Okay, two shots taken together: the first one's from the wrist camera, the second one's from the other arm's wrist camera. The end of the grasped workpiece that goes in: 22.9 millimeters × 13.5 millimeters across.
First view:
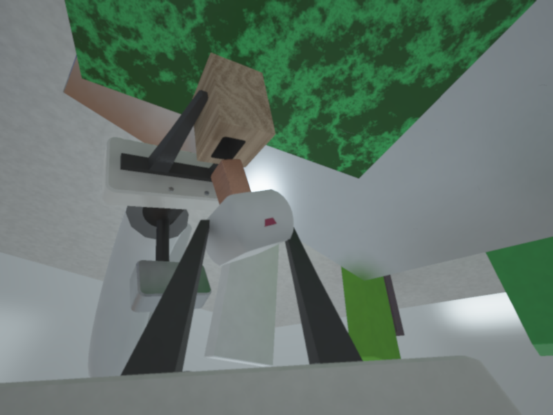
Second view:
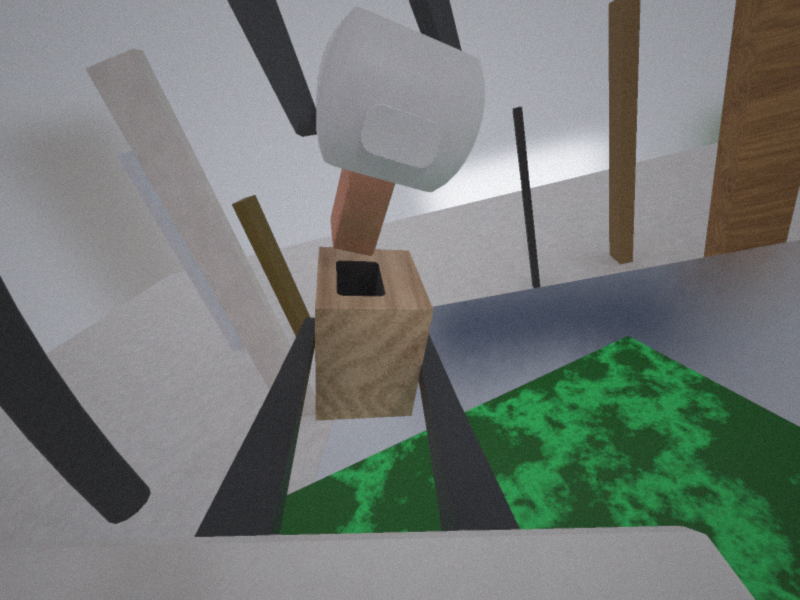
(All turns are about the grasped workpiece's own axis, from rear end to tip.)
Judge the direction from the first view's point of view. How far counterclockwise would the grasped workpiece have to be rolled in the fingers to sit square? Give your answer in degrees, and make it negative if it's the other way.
23
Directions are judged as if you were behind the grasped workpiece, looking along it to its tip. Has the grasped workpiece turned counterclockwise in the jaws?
no
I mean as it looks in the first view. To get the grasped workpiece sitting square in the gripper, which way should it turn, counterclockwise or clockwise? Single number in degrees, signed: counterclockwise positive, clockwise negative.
23
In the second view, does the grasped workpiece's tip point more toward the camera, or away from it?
away
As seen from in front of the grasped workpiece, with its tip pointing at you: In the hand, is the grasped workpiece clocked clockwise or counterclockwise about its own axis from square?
counterclockwise
